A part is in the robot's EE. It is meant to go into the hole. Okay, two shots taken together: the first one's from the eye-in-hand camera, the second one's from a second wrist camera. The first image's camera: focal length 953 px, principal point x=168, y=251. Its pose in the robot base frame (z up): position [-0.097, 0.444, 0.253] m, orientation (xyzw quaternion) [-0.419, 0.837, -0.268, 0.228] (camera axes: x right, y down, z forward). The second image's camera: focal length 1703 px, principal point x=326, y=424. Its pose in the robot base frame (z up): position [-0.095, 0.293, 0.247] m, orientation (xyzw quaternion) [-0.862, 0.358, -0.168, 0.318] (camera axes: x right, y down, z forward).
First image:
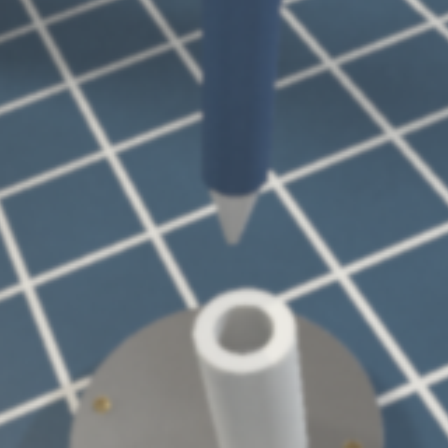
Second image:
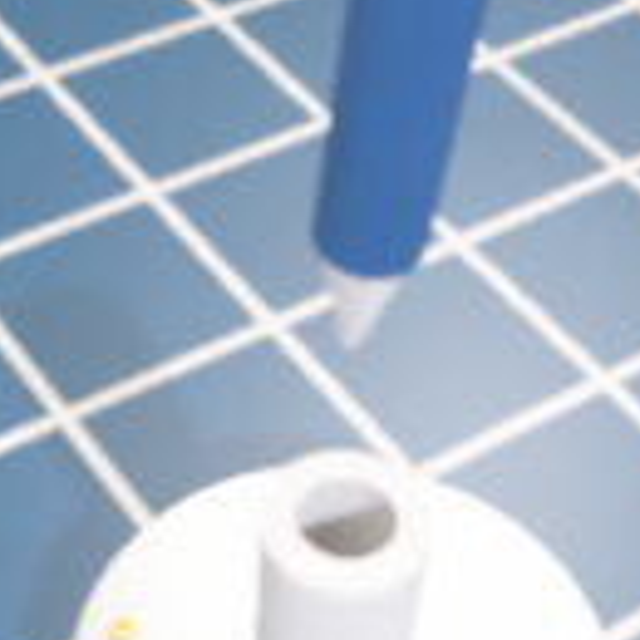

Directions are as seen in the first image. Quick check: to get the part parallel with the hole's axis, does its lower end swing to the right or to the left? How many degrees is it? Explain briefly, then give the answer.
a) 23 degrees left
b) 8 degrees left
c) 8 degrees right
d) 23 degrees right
Lower end at x=232, y=240
50 mm back along its center line: x=240, y=37
If it were straight, that would be at x=200, y=43
The difference has a component of 40.7 px to the right
At about 6.07 px/mm, that's 40.7 / 6.07 = 6.7 mm
Its top leans asin(6.7 / 50) = 8° that way, so its lower end points to the left
Final answer: c
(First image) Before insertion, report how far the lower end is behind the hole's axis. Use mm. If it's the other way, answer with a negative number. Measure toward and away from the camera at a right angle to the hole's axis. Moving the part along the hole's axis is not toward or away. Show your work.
The first image: lower end at x=232, y=240, hole at x=243, y=329
The second image: lower end at x=349, y=340, hole at x=347, y=518
Let g be the gap along the axis, d the offset away from the first image's camera, and s the offset to the right in the first image
s ≈ 0.8 mm
In the first image it looks 18.3 mm out along the axis: 0.58 g + 0.81 d = 18.3
In the second image it looks -2.1 mm across the axis (right is positive): 0.92 d + 0.4 s = -2.1
Solving: g = 35.2 mm, d = -2.6 mm
Final answer: -2.6
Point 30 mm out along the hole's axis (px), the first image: x=229, y=246
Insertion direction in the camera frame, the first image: [0.16, 0.64, 0.75]
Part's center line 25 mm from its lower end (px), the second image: x=377, y=197
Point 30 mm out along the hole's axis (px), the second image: x=364, y=362
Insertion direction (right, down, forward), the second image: [-0.06, 0.67, 0.74]
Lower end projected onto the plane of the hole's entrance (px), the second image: x=329, y=526
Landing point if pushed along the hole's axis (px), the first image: x=248, y=337
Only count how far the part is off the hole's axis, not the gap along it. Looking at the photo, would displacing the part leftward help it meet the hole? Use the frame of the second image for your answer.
No
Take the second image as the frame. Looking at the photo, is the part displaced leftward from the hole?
Yes
